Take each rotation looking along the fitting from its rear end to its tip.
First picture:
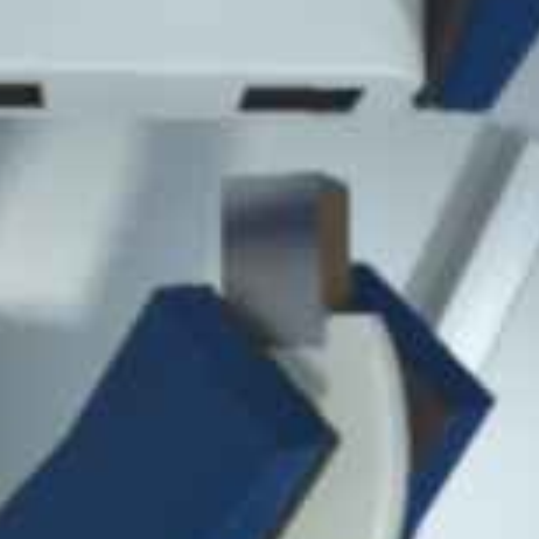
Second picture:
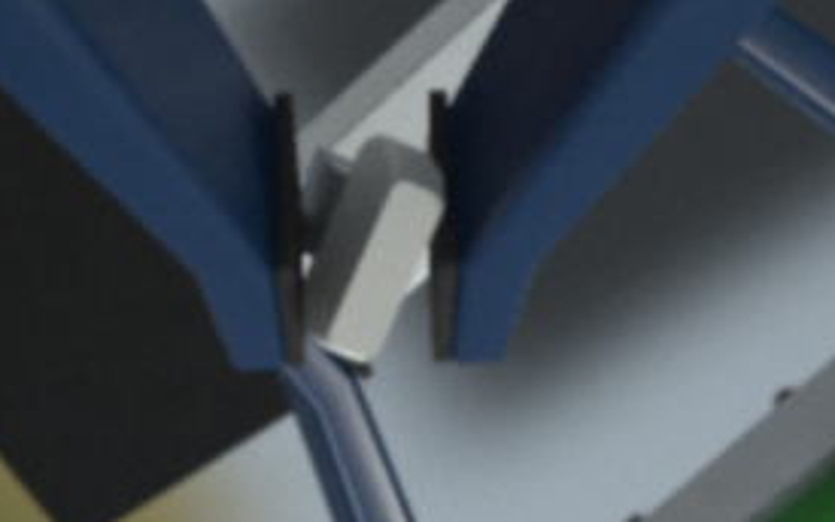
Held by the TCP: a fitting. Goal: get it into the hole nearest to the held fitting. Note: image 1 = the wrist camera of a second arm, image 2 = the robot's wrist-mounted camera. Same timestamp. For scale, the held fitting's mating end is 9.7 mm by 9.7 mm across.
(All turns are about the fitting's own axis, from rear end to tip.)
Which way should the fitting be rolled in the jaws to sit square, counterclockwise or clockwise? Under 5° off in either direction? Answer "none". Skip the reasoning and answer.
Counterclockwise
